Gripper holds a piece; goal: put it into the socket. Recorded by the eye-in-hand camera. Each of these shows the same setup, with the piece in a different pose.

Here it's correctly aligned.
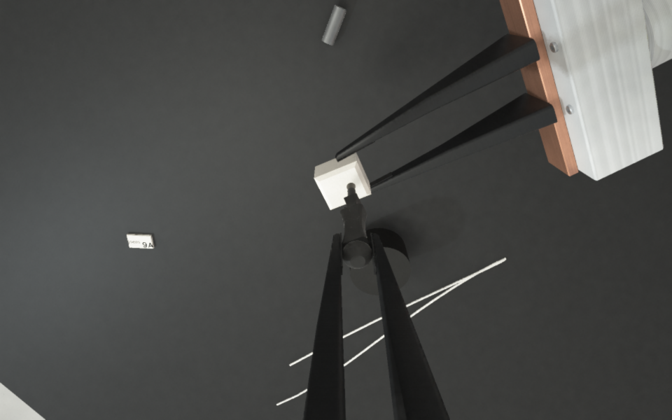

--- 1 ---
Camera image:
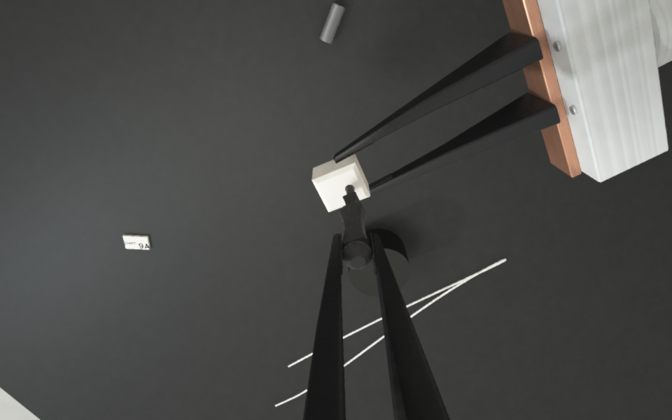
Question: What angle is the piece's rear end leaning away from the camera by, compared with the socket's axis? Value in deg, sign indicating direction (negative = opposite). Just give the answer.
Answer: 1

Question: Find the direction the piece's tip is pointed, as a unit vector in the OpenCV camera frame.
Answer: [-0.02, -0.52, 0.85]

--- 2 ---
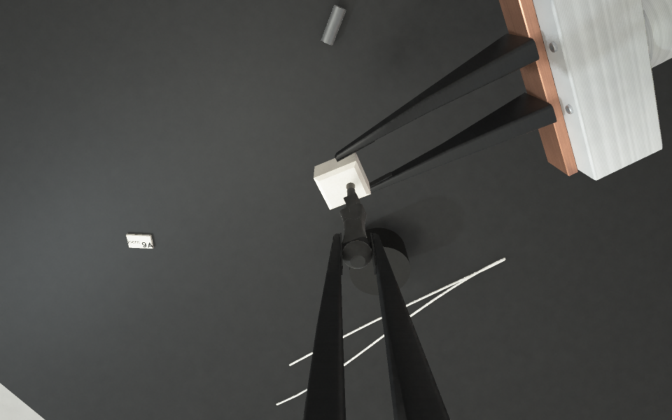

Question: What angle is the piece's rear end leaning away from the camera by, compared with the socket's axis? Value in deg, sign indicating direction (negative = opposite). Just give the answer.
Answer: 0

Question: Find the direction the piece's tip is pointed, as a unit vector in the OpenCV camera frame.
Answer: [-0.01, -0.50, 0.87]

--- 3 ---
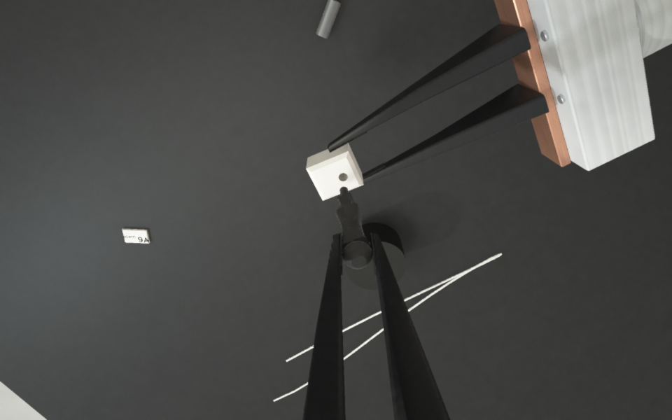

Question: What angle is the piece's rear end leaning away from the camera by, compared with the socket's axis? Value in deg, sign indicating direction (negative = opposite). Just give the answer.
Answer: 1

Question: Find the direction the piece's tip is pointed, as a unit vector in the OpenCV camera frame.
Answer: [-0.08, -0.51, 0.85]

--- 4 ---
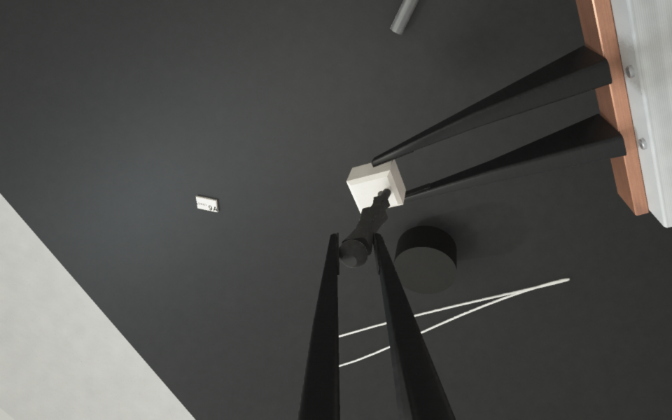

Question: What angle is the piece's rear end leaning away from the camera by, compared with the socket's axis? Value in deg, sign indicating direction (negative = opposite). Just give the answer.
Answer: -2

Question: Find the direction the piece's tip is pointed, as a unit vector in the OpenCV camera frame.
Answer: [0.35, -0.48, 0.80]

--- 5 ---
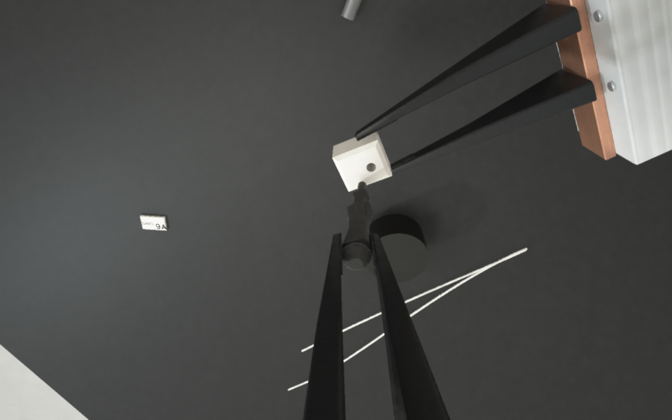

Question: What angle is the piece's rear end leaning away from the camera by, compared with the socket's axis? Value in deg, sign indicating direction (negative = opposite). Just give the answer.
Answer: 3

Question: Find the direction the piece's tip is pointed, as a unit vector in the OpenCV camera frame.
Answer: [0.10, -0.57, 0.82]

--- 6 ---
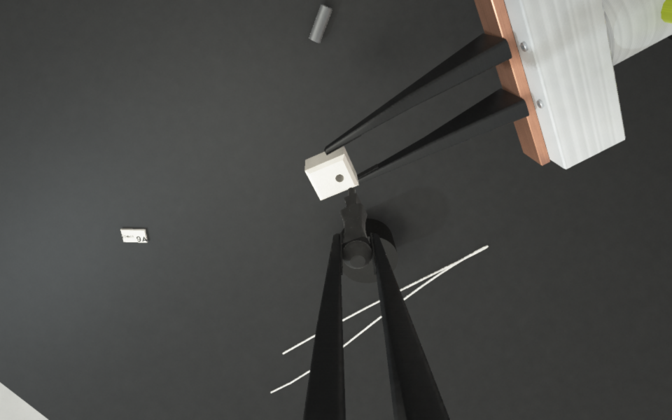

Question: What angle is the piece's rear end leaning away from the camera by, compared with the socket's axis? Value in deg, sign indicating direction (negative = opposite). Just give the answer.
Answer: -1

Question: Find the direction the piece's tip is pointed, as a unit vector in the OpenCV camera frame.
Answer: [-0.01, -0.50, 0.87]

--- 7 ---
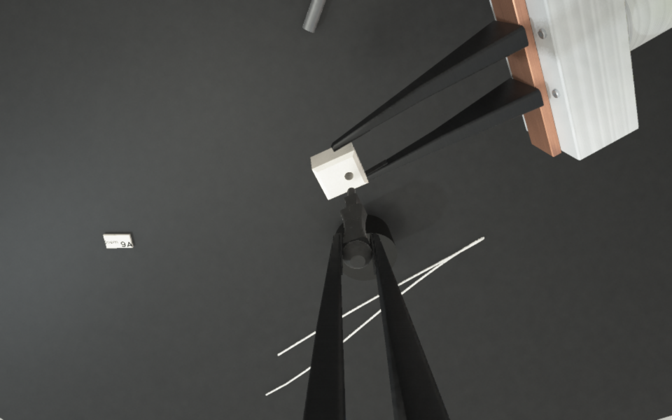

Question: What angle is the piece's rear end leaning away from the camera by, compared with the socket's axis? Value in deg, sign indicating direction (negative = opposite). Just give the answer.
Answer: -3

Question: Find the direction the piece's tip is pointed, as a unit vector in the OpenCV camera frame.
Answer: [-0.01, -0.50, 0.87]
